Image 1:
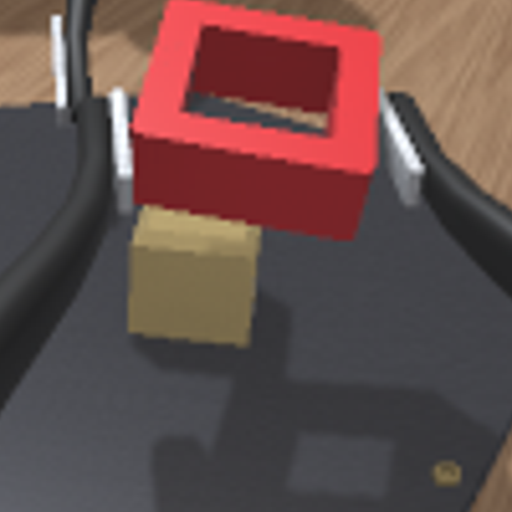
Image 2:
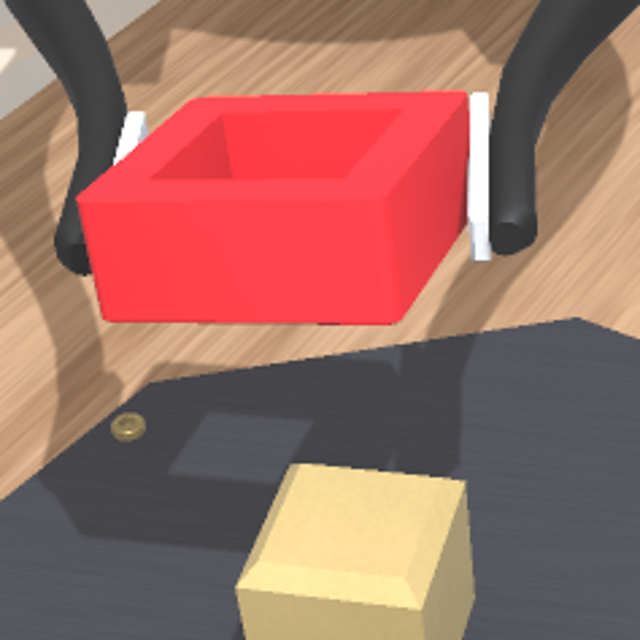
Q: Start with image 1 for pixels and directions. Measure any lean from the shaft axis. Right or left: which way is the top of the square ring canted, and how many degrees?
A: Right, 4.4 degrees
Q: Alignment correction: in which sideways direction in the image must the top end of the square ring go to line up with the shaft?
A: Left
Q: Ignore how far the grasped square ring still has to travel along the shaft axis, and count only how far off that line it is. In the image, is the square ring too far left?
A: No
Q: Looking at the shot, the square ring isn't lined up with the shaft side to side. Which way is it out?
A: Right
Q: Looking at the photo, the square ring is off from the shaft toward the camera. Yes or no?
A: Yes
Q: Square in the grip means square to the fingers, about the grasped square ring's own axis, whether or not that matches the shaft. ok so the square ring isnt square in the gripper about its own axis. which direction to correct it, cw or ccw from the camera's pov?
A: ccw
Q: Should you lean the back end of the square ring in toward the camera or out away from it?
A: away
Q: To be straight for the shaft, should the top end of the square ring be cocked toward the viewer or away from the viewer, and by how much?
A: Away from the viewer, 12.0°
